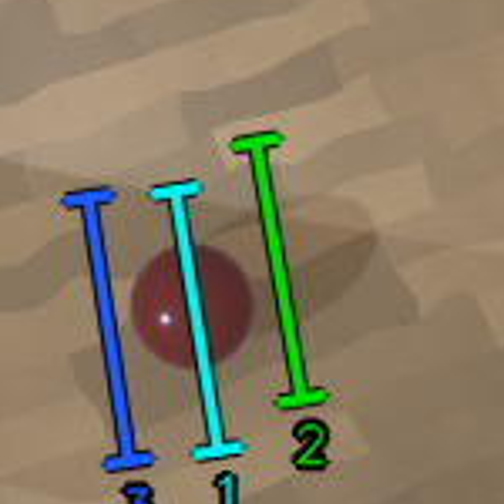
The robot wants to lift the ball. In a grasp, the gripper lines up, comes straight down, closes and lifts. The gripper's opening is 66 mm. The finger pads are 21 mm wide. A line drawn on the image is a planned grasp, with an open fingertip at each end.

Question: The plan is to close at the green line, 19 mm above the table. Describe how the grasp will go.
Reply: A finger catches its edge, and pushes it aside.
